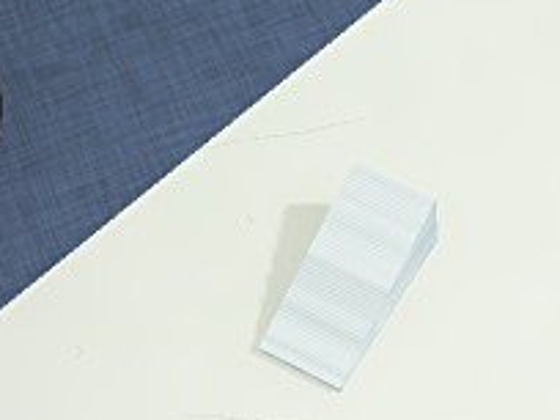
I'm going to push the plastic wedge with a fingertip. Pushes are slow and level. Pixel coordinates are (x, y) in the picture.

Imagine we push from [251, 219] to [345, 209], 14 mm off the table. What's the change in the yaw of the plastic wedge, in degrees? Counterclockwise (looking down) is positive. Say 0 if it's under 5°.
-27
